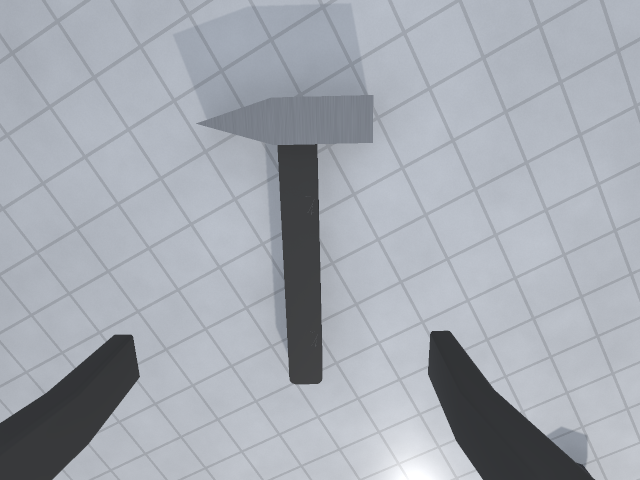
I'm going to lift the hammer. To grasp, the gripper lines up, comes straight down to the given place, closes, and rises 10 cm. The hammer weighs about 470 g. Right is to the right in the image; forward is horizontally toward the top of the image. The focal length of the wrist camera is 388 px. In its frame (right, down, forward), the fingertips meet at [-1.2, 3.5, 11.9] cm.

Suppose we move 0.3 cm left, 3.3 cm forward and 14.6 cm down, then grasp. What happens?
It's held firmly, and lifts cleanly.
